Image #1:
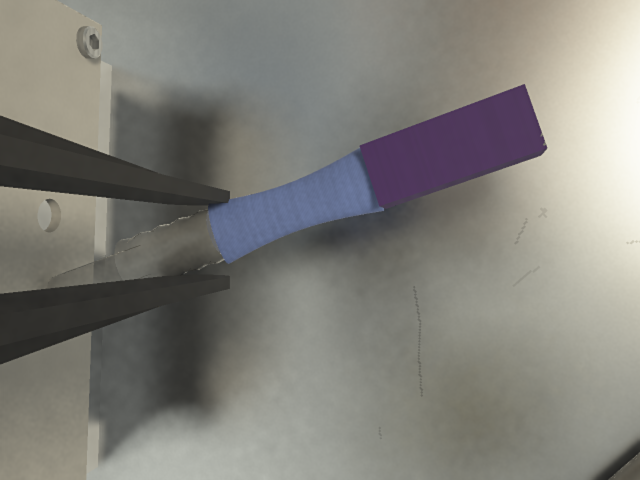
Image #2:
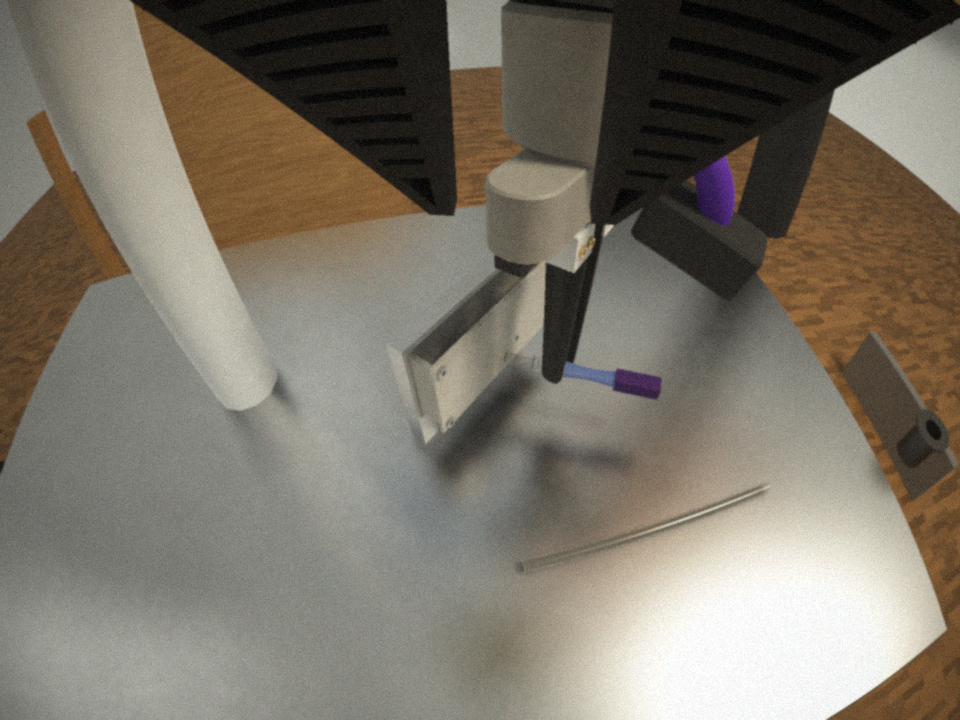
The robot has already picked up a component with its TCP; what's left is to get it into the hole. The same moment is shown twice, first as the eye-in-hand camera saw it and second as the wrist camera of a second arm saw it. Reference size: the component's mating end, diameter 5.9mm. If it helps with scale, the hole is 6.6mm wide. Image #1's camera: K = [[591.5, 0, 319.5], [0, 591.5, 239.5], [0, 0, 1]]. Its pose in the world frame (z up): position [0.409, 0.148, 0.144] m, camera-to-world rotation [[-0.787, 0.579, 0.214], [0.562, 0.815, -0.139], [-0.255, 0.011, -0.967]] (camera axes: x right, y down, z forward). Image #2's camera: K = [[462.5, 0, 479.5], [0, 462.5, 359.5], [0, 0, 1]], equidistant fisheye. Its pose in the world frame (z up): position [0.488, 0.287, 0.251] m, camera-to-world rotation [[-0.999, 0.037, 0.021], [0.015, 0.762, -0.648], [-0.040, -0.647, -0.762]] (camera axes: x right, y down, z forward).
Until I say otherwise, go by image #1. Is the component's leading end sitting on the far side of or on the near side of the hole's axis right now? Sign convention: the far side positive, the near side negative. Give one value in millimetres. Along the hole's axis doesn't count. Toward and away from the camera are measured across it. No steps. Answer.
1
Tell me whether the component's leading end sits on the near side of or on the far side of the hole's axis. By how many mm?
Far side, 1 mm
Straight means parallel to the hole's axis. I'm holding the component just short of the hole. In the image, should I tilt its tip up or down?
Up
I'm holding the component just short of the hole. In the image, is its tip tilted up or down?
Down
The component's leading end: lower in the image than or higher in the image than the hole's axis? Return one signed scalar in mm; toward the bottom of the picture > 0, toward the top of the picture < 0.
14
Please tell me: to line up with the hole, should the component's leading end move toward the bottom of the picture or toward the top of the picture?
Up
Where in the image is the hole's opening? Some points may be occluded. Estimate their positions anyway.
(49, 215)
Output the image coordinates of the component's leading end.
(58, 290)
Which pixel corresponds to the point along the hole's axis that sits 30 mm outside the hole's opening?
(190, 221)
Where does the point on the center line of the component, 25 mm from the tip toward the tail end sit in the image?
(169, 251)
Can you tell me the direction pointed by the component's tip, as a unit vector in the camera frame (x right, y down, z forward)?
[-0.92, 0.31, 0.23]
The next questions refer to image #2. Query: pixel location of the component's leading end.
(505, 356)
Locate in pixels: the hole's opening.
(515, 340)
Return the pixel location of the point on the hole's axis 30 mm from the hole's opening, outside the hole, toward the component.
(558, 362)
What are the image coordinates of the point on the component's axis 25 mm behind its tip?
(547, 365)
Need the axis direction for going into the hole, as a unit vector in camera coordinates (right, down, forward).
[-0.80, -0.44, 0.42]
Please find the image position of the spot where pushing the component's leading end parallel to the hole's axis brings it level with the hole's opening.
(501, 355)
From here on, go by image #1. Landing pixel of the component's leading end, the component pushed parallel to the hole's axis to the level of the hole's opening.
(47, 289)
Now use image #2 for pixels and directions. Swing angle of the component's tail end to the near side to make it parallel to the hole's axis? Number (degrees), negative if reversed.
13
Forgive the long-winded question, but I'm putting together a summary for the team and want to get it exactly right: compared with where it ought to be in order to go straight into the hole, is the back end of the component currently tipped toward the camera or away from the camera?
Away
